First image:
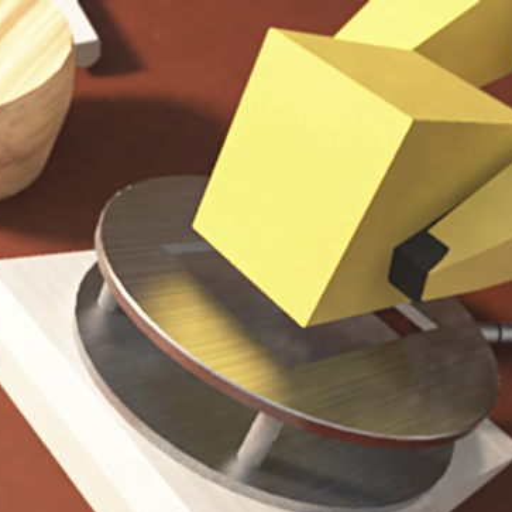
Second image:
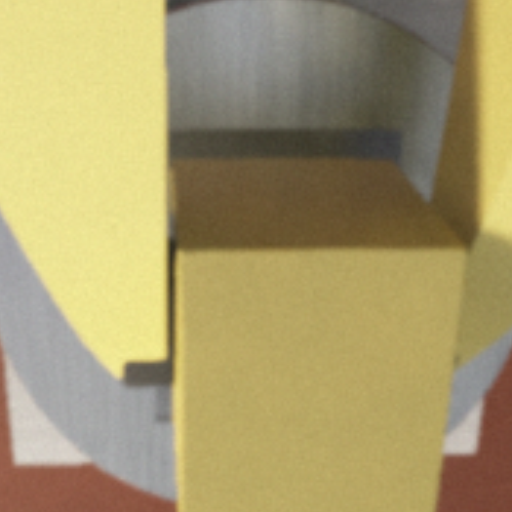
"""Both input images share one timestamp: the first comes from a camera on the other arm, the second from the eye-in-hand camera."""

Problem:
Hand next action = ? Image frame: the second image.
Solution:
It's lined up and straight, so slide it straight in.
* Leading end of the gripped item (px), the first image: [317, 263]
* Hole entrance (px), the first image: [305, 287]
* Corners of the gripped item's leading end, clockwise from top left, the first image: [192, 227], [328, 214], [433, 297], [303, 328]
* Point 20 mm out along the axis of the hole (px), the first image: [344, 211]
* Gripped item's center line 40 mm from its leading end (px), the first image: [403, 93]
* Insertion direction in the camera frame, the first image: [-0.34, 0.77, 0.54]
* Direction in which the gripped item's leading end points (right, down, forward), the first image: [-0.33, 0.77, 0.54]
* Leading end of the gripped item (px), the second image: [278, 296]
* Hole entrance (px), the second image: [274, 282]
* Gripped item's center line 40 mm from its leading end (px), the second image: [313, 411]
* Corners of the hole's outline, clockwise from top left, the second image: [148, 130], [402, 129], [381, 418], [155, 423]
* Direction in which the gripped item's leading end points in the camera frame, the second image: [0.00, -0.47, 0.88]
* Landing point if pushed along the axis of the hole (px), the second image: [274, 282]
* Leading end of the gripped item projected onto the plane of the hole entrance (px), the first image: [305, 287]
